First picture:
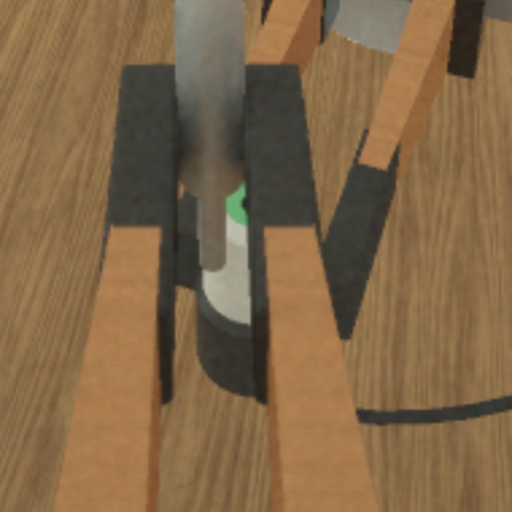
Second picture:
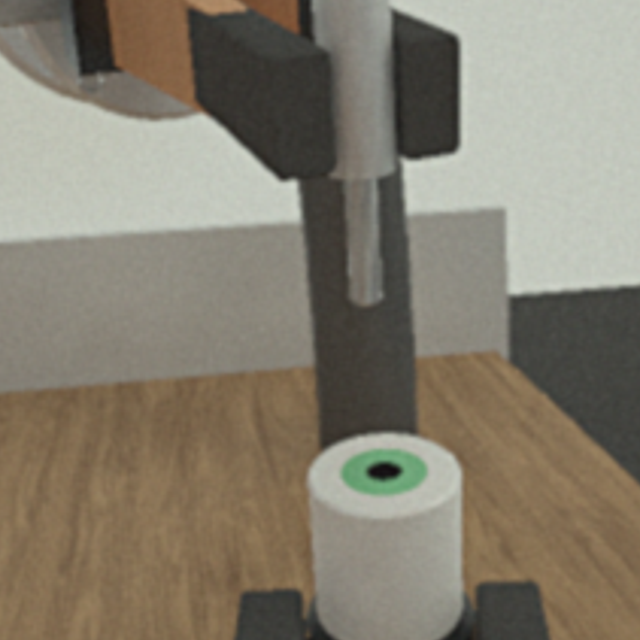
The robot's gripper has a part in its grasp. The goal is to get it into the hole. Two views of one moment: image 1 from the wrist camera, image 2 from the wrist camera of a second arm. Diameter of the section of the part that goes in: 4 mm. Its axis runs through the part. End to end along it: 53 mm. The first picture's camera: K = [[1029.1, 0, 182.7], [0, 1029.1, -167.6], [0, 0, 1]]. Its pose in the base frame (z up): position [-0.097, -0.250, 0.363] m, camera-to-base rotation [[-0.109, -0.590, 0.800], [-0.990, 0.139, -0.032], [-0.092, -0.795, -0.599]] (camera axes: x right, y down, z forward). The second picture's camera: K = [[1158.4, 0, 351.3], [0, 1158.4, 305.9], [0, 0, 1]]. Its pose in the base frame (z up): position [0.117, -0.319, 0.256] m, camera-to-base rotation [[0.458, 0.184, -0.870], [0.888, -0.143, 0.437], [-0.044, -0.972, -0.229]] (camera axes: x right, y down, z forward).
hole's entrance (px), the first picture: (253, 203)
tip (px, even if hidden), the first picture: (212, 263)
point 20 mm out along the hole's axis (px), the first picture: (255, 113)
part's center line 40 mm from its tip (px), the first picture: (210, 49)
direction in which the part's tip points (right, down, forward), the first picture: [0.02, 0.88, 0.47]
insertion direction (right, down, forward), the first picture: [0.02, 0.89, 0.45]
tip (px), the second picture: (366, 301)
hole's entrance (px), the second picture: (384, 471)
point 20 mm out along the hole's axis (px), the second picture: (377, 315)
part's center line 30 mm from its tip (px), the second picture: (354, 72)
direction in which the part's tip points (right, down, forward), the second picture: [0.05, 0.92, 0.39]
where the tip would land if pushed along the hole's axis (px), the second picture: (369, 379)
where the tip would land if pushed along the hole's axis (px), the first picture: (213, 316)
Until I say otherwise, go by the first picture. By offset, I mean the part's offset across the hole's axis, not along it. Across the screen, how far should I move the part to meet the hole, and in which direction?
6.4 mm to the right
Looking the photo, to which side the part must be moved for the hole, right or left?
Right
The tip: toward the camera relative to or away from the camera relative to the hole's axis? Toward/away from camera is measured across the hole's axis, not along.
toward
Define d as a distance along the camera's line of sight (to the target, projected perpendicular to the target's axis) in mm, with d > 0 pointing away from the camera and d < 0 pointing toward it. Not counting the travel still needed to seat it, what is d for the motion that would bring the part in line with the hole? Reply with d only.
22.3
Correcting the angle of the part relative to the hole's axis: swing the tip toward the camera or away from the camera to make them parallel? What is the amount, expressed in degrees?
toward, 1 degree
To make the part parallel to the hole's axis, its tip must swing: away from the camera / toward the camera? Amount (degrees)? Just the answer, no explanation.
toward, 1 degree
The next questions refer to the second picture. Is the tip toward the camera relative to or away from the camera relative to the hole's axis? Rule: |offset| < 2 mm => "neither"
away
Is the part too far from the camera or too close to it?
Too far from the camera, by 23.1 mm.
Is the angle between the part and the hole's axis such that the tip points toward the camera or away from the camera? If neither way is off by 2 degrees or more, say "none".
none
